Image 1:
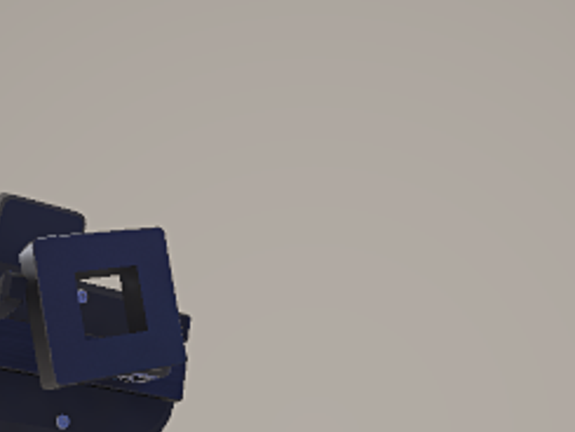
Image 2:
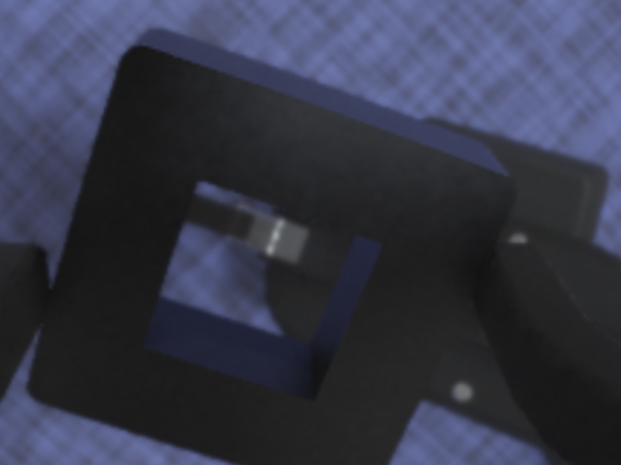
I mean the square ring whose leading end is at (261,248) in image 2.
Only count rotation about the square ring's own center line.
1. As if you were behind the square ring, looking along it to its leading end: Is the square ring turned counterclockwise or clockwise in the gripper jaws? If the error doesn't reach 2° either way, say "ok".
clockwise
